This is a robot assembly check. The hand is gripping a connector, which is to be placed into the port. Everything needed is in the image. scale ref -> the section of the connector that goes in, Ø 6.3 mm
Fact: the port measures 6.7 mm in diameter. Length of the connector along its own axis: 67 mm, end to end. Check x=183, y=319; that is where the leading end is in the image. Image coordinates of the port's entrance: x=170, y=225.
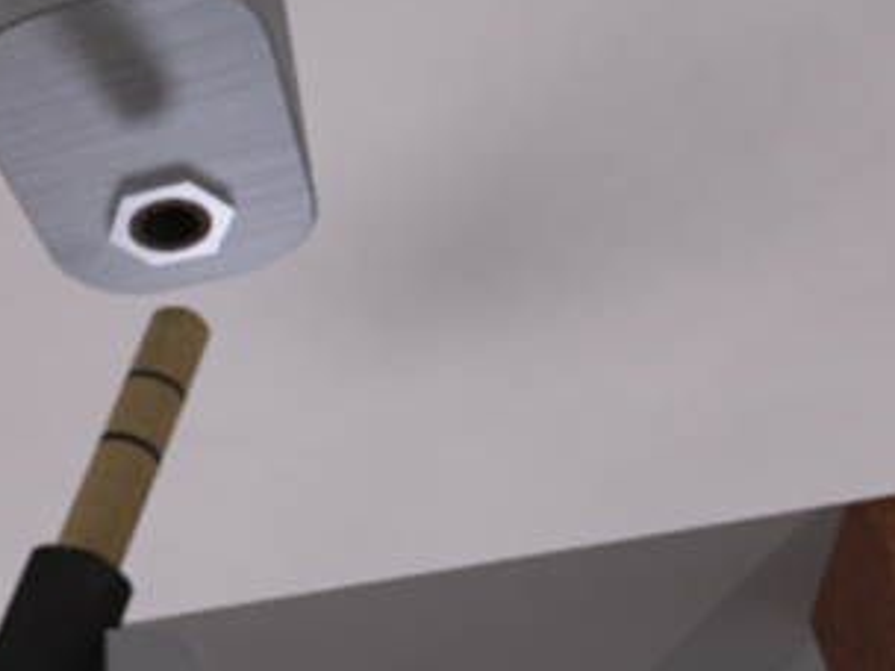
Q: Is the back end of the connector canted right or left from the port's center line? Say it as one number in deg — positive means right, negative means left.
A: -21

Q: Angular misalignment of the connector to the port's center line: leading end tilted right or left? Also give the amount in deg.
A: 21° right

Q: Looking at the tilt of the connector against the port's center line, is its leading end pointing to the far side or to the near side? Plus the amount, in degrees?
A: 4° to the far side

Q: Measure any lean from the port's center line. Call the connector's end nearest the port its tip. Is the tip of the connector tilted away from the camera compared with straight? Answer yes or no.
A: yes

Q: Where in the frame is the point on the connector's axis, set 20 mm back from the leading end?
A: x=118, y=481

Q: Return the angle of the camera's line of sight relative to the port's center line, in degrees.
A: 51

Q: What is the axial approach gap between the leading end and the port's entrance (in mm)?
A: 13

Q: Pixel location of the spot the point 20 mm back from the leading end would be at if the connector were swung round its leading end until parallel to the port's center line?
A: x=196, y=495

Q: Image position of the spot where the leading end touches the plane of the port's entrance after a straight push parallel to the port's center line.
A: x=176, y=224

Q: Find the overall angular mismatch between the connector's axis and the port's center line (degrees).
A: 21
